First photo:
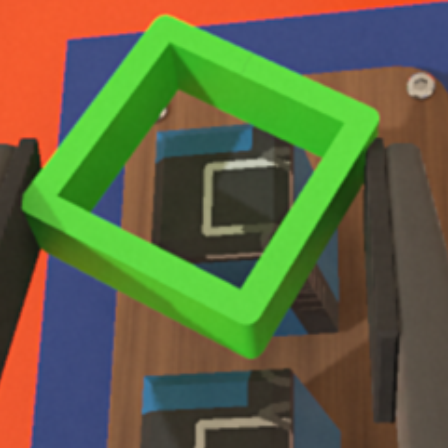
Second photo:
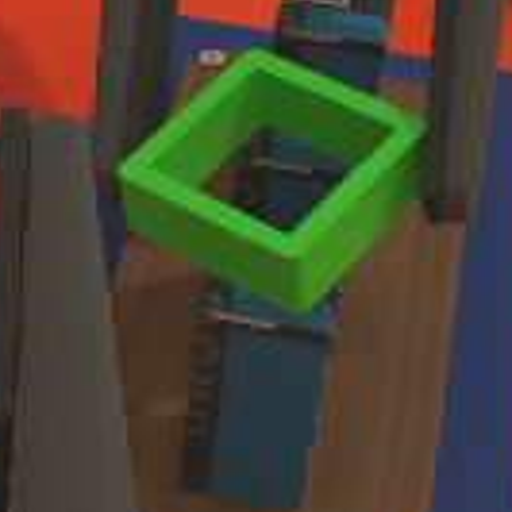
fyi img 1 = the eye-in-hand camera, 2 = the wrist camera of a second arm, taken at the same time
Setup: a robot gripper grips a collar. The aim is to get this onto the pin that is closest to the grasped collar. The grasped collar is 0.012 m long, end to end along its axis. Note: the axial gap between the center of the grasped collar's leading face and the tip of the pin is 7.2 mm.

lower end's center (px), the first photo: (210, 201)
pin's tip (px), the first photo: (217, 183)
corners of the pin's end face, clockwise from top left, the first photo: (165, 136), (274, 127), (273, 232), (160, 240)
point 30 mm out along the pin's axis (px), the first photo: (154, 86)
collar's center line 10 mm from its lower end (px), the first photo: (204, 166)
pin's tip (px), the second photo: (275, 265)
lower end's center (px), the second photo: (279, 204)
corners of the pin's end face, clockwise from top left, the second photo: (231, 221), (334, 240), (320, 312), (213, 291)
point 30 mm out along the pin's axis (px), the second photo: (296, 112)
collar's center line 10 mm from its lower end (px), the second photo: (273, 156)
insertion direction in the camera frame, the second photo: [-0.04, 0.77, 0.64]
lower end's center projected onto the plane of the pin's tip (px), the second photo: (274, 239)
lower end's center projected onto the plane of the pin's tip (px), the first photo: (223, 221)

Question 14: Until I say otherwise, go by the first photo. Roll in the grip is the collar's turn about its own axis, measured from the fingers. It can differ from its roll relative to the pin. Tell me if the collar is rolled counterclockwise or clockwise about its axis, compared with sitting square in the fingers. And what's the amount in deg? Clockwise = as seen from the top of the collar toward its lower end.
clockwise, 29°

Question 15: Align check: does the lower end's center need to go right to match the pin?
no

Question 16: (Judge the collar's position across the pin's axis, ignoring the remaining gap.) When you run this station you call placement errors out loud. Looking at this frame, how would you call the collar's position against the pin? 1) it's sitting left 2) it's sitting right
2

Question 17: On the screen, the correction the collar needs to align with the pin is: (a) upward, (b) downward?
(a) upward

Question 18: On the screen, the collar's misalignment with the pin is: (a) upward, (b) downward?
(b) downward

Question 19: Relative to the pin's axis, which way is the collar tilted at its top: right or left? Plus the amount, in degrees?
right, 10°

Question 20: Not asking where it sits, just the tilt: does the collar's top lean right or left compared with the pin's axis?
right

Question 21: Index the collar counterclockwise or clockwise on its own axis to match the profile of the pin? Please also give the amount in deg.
counterclockwise, 29°

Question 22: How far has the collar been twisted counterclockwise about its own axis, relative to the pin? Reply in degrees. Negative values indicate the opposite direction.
-29

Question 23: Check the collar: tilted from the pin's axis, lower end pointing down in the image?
yes

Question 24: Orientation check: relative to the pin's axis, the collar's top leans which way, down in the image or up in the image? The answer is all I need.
up
